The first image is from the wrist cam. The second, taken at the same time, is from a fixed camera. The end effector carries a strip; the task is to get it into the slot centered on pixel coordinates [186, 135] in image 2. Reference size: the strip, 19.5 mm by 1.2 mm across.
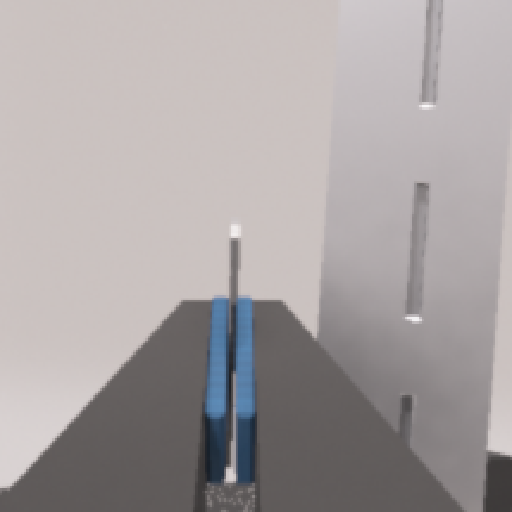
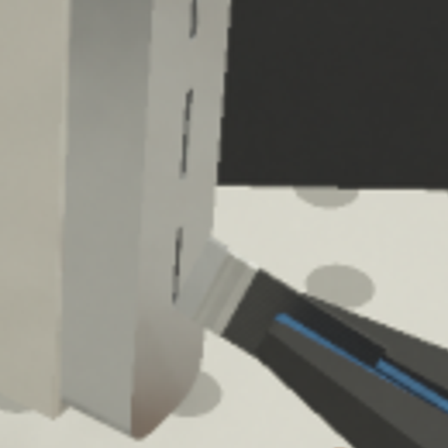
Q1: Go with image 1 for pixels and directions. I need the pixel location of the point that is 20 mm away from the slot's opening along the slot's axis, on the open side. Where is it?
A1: (420, 245)

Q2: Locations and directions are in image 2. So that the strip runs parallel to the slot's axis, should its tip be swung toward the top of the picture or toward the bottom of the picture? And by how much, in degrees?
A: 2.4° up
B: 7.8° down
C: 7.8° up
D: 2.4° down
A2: B

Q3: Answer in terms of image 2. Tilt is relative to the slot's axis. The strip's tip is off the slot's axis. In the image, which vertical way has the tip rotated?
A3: Up

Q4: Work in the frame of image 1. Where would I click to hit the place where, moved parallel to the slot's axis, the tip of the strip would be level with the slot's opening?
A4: (248, 286)

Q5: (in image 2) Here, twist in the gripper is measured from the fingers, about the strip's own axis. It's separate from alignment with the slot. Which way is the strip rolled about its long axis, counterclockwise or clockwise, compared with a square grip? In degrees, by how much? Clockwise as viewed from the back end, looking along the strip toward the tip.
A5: 1.9° clockwise

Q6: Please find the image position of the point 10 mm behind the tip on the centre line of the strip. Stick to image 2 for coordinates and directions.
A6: (239, 302)

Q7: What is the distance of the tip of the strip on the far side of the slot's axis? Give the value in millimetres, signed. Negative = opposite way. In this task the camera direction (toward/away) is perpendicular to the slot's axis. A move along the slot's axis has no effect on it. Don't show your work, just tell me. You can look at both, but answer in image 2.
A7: -14

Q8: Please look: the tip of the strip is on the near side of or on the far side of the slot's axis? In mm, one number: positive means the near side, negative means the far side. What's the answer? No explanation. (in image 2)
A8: 14

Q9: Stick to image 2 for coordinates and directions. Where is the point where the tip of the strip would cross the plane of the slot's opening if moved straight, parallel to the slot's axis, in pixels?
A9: (108, 233)

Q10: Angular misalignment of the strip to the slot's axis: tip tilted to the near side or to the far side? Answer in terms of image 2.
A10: near side

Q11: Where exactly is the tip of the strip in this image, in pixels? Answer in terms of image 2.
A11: (190, 271)

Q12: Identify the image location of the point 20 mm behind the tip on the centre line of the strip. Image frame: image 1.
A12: (232, 337)

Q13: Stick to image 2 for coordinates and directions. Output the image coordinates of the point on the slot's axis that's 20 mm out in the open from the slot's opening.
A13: (280, 176)

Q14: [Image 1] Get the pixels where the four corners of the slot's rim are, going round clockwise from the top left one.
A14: (416, 183), (428, 183), (419, 318), (407, 317)

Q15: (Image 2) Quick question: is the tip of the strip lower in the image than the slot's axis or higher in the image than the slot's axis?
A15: lower

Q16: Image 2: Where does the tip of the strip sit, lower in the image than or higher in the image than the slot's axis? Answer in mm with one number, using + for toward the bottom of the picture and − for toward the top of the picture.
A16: 22

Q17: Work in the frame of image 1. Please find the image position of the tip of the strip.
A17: (233, 285)

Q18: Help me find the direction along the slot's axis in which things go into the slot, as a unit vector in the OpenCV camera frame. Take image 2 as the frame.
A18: [-0.79, -0.36, 0.50]

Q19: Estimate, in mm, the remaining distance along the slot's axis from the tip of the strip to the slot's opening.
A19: 18 mm

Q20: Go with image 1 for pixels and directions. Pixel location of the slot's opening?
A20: (417, 250)

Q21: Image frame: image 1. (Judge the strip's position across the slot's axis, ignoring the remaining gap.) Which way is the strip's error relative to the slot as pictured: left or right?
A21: Left

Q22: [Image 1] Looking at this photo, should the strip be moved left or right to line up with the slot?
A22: It should be moved right.
